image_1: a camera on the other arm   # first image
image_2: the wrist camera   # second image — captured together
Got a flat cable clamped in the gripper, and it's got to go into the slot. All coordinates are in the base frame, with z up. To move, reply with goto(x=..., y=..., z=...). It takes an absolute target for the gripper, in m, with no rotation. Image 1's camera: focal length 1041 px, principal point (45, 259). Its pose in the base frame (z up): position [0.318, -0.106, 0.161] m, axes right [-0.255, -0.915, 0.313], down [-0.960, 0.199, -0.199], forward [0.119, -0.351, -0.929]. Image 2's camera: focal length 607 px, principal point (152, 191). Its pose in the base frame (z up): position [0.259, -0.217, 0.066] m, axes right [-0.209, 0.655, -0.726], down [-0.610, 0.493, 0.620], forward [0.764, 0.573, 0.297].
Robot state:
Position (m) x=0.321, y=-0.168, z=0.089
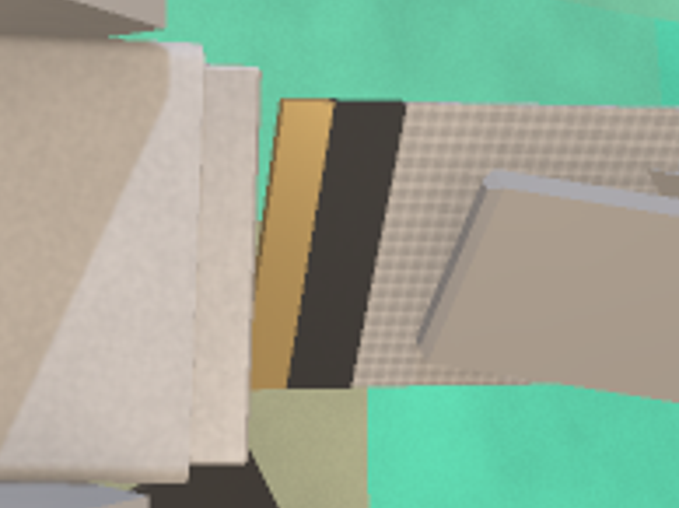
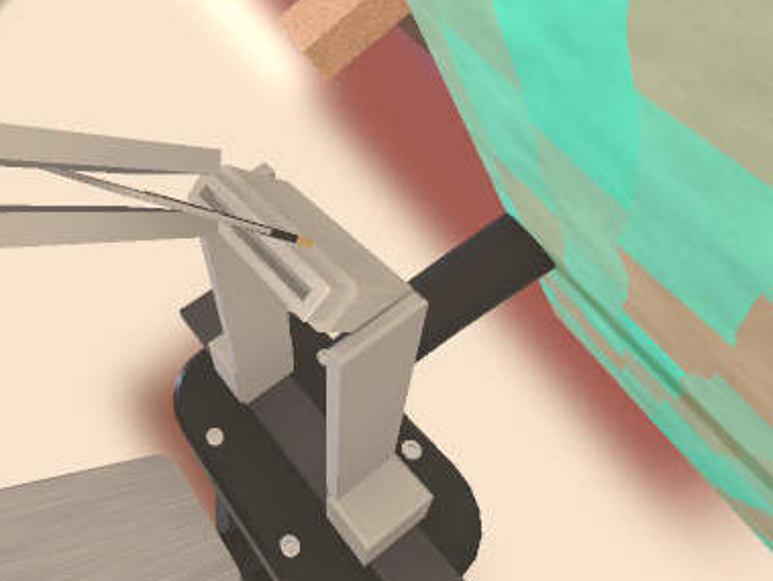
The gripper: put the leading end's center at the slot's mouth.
goto(x=0.320, y=-0.166, z=0.090)
